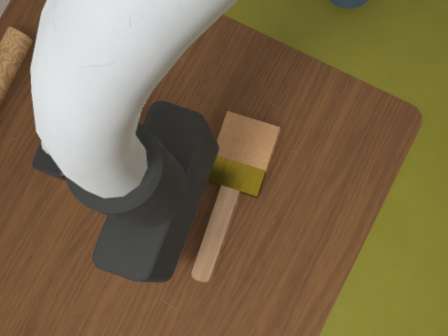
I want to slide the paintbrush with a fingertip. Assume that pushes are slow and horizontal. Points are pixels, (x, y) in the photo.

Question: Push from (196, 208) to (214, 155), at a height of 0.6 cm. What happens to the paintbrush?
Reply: It slides, and turns clockwise by about 20° (seen from above).
